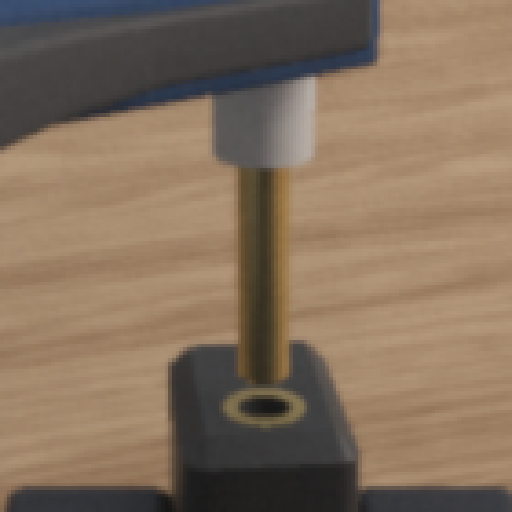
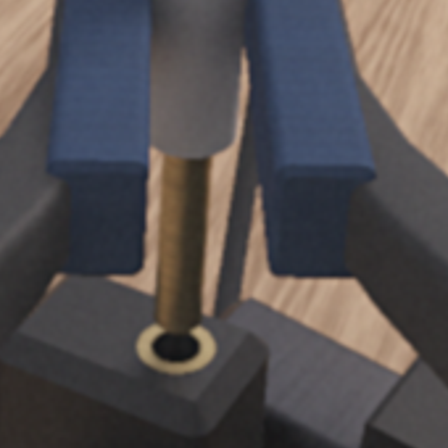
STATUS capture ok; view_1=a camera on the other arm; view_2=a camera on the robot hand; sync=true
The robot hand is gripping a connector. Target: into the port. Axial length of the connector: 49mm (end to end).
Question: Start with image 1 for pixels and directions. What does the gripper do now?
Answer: It's lined up and straight, so slide it straight in.
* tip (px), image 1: (263, 378)
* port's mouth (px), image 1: (264, 407)
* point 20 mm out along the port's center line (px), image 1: (264, 159)
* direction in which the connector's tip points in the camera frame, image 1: [0.01, 0.97, 0.25]
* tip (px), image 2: (177, 323)
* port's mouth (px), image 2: (176, 346)
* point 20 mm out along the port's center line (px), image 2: (189, 135)
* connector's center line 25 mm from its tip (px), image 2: (194, 51)
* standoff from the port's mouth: 2.5 mm
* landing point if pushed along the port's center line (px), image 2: (176, 347)
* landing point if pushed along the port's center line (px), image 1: (263, 407)
